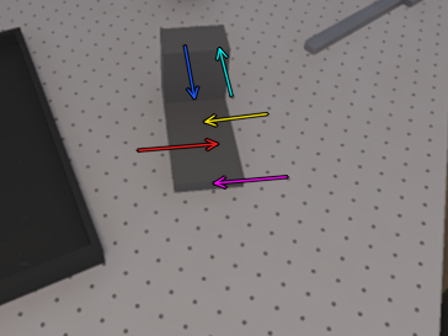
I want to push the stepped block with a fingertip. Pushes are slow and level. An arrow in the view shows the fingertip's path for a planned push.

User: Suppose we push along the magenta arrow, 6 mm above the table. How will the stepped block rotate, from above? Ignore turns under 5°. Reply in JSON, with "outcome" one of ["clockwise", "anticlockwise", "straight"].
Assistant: {"outcome": "clockwise"}
